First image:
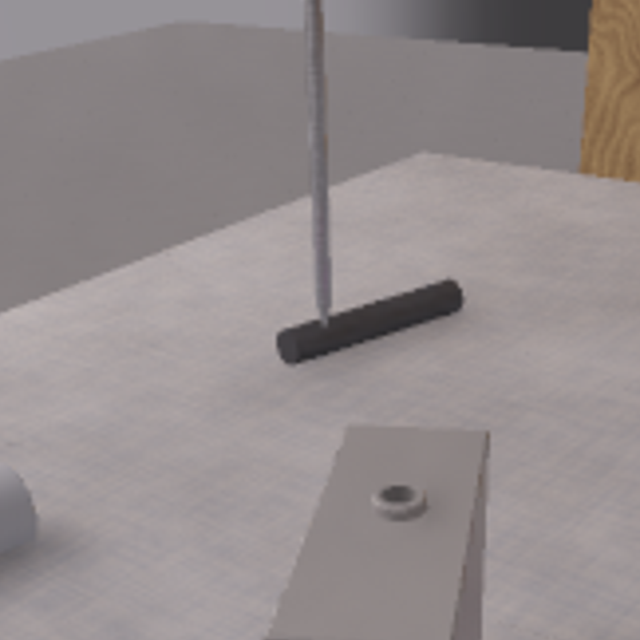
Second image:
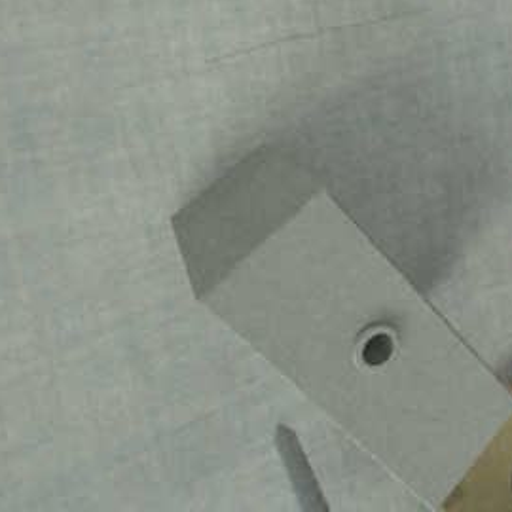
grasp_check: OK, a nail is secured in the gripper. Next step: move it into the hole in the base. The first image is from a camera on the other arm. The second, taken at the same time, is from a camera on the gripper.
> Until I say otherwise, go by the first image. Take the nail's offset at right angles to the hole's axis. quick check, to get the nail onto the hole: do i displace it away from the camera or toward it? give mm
toward the camera, 16.2 mm
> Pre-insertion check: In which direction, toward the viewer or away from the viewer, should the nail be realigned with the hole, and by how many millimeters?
Toward the viewer, 16.2 mm
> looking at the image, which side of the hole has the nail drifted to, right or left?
left
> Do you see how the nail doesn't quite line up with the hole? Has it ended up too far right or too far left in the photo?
It's ended up too far left.
